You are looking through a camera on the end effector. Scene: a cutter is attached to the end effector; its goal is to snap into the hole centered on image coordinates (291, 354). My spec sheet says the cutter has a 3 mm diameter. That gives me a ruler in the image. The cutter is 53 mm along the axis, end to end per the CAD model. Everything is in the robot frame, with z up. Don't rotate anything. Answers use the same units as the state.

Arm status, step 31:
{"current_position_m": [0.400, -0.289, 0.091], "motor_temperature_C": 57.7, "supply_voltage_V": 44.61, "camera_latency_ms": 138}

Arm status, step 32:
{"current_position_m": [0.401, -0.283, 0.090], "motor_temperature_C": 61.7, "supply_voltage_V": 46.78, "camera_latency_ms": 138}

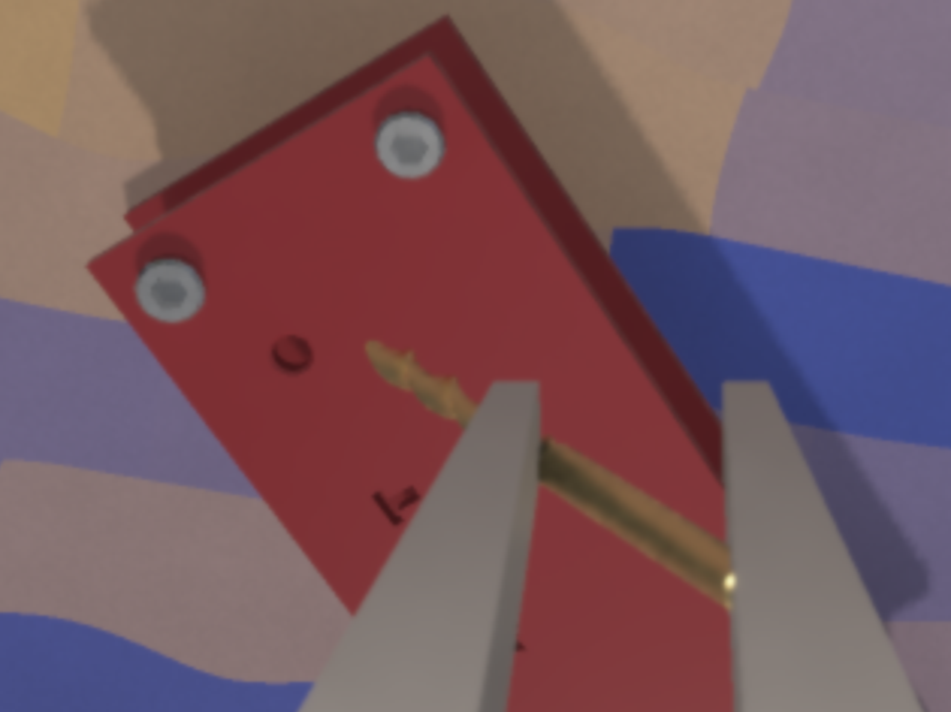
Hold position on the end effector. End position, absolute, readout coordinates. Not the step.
[0.401, -0.283, 0.090]

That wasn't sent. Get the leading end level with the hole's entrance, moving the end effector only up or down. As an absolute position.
[0.401, -0.283, 0.066]

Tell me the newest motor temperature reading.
61.7 C
